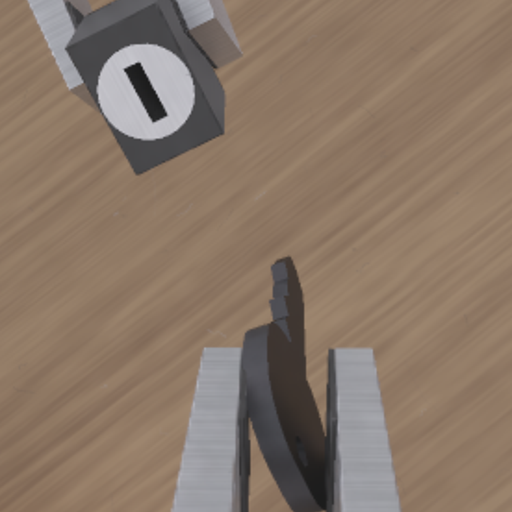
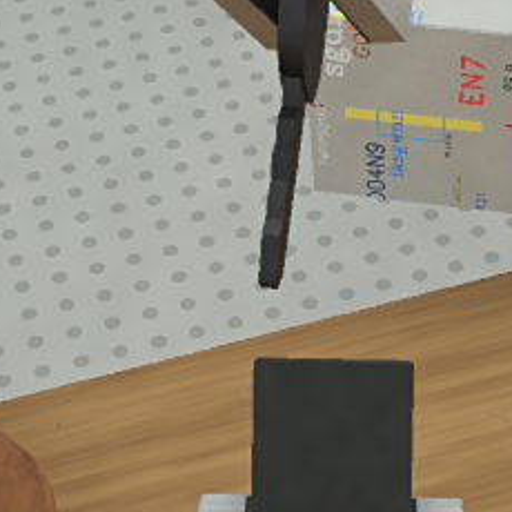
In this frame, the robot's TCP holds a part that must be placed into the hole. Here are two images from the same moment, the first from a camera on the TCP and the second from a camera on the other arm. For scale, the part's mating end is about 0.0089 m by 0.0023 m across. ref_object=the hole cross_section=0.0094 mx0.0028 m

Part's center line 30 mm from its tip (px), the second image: (298, 63)
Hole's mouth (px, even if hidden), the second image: (333, 365)
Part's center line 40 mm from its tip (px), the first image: (288, 428)
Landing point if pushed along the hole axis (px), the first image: (283, 238)
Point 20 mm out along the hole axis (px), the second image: (337, 176)
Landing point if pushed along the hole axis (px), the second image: (266, 378)
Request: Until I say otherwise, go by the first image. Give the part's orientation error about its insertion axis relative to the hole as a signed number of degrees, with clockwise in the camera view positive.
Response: 4°
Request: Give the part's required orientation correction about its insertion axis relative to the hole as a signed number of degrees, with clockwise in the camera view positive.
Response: -4°
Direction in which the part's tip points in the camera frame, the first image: [-0.02, -0.60, 0.80]
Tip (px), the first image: (286, 264)
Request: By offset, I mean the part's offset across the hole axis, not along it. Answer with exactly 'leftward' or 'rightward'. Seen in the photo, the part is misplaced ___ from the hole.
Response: rightward
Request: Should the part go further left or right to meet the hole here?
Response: left
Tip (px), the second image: (268, 285)
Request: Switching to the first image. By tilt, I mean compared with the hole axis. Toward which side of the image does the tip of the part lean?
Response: Right
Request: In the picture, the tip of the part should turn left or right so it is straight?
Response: left
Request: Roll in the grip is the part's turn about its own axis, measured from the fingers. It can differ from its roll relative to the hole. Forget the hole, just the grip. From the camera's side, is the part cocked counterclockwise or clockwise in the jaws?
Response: counterclockwise
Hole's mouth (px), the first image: (146, 92)
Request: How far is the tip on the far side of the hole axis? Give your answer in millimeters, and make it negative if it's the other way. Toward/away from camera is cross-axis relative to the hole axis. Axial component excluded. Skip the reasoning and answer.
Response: 23
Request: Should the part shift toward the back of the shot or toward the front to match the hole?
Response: Toward the front
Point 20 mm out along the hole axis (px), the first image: (137, 126)
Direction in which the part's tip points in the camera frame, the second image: [-0.12, 0.99, -0.10]
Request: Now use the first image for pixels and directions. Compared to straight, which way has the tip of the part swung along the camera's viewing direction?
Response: Toward the camera
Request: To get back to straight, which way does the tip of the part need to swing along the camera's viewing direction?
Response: Away from the camera
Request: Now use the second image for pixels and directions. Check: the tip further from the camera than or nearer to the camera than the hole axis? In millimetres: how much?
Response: Further, 31 mm
